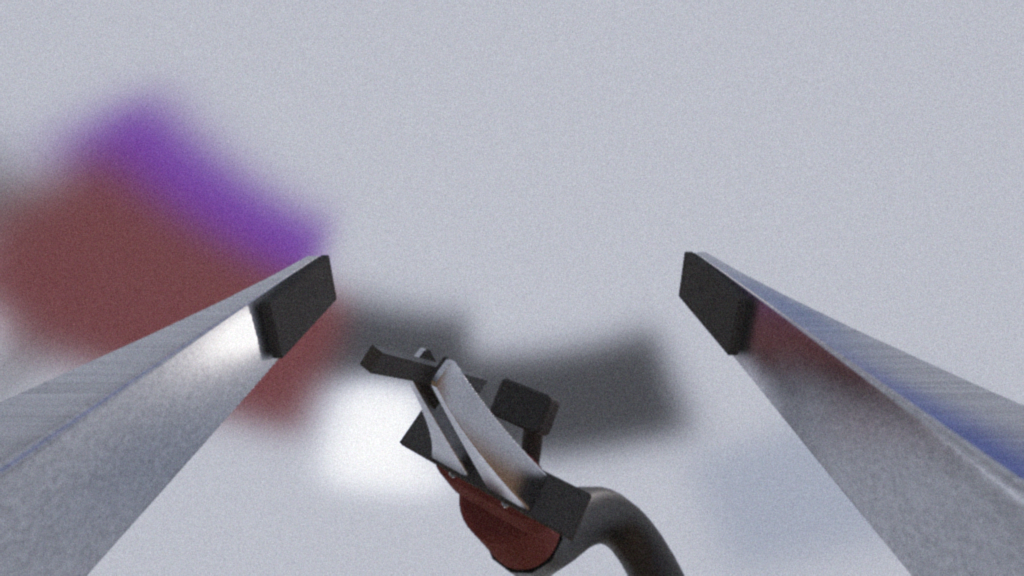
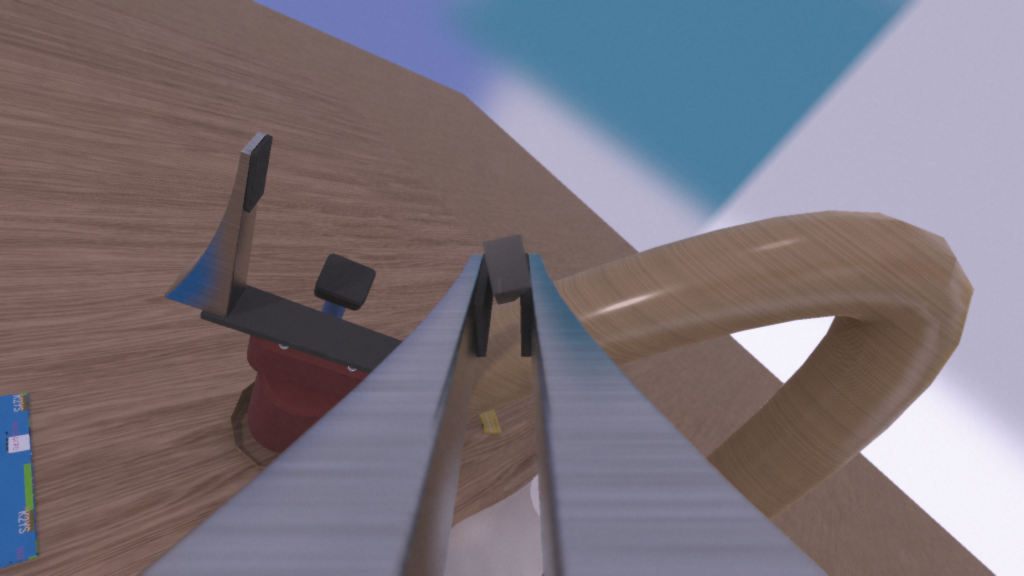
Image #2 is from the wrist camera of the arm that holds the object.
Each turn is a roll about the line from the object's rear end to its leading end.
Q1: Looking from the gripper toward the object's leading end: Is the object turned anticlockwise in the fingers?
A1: yes

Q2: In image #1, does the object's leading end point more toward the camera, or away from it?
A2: toward

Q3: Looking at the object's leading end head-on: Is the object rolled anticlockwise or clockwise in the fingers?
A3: clockwise

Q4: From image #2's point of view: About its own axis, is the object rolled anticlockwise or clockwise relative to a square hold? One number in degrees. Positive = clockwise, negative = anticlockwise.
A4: -12

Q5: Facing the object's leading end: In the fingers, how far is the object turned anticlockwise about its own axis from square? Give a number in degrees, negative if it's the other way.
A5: -12
